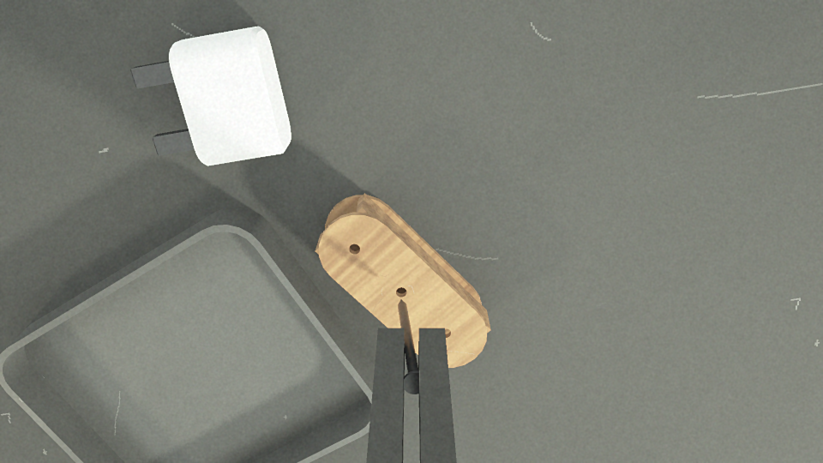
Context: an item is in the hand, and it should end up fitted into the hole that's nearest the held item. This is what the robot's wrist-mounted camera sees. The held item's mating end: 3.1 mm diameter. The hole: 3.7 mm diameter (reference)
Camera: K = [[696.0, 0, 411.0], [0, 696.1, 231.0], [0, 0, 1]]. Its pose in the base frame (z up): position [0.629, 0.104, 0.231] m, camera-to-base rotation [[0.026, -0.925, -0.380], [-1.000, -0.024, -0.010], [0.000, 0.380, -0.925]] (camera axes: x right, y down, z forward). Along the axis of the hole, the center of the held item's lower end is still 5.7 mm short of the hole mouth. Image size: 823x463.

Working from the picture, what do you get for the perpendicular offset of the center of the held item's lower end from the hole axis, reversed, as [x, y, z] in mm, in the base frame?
[-0.1, 0.0, 0.0]

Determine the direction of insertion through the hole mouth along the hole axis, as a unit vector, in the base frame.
[0.00, 0.00, -1.00]

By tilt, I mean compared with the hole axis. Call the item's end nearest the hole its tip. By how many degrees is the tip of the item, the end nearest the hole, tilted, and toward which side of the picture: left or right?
5° to the left

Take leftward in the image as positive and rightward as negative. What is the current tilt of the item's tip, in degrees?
5°

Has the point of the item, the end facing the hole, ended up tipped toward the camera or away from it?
Away from it

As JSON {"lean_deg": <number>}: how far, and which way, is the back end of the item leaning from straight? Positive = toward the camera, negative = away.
{"lean_deg": 2}

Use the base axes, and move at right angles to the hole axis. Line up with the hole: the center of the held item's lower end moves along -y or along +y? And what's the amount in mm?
0.0 mm

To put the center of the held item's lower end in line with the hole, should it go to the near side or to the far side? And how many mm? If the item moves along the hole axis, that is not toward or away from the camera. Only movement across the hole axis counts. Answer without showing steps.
0.1 mm to the far side

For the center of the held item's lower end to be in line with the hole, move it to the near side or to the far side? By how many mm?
0.1 mm to the far side
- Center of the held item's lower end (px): (401, 299)
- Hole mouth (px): (401, 292)
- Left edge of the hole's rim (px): (395, 292)
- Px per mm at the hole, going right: 2.9
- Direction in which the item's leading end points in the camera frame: [-0.09, -0.35, 0.93]
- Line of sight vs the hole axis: 27°
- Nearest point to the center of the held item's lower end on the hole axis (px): (401, 300)
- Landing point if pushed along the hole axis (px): (401, 292)
